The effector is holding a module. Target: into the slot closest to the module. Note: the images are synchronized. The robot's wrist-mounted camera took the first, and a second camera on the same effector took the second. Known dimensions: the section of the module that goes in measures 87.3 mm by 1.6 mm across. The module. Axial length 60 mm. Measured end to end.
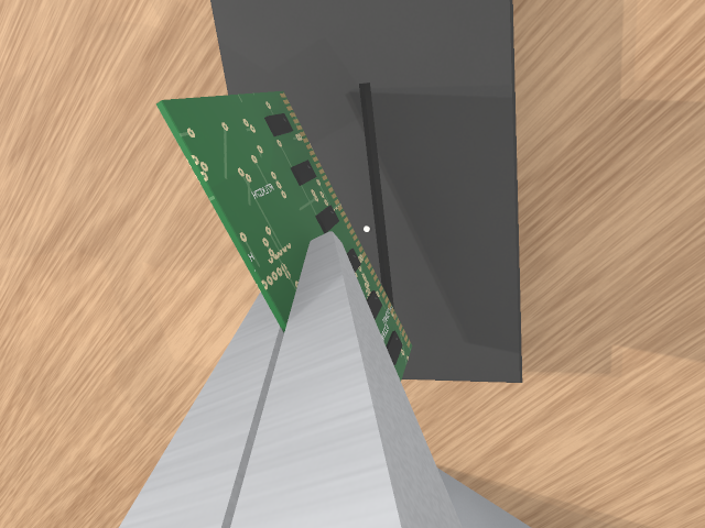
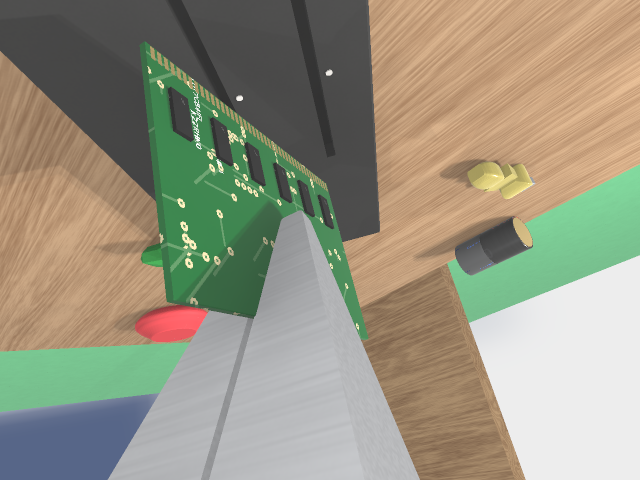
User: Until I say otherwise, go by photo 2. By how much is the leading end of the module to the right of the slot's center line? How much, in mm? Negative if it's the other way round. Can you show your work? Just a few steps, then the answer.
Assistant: Leading end at [257, 131], slot at [224, 101]
Gap along the axis ≈ 10.7 mm
Pushed straight in, it lands at [251, 103]
Its miss has a component of 25.4 px to the right
Scale that way ≈ 3.34 px/mm
Offset = 25.4 / 3.34 = 7.6 mm
Answer: 7.6
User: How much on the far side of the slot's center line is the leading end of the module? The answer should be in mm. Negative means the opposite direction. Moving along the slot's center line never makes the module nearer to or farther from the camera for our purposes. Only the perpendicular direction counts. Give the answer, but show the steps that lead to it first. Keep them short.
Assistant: Photo 2: leading end at [257, 131], slot at [224, 101]
Photo 1: leading end at [349, 225], slot at [380, 228]
Let g be the gap along the axis, d the offset away from photo 2's camera, and s the offset to the right in photo 2
s ≈ 7.6 mm
In photo 2 it looks 9.7 mm out along the axis: 0.75 g + 0.66 d - 0.02 s = 9.7
In photo 1 it looks 5.3 mm out along the axis: 0.34 g - 0.79 d + 0.52 s = 5.3
Solving: g = 10.6 mm, d = 2.9 mm
Answer: 2.9
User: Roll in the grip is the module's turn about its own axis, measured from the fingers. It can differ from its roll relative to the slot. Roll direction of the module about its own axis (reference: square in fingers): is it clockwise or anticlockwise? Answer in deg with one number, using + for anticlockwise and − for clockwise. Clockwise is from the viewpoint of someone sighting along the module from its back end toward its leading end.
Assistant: -1
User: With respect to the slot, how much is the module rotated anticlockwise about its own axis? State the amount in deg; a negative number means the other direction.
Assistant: 20
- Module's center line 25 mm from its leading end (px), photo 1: [324, 251]
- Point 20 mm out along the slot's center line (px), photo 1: [365, 246]
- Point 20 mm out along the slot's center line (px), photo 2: [235, 157]
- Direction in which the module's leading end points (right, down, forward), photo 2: [-0.23, -0.89, 0.39]
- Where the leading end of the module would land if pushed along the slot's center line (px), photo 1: [357, 217]
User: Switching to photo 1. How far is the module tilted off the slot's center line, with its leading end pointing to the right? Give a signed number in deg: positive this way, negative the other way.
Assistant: 0
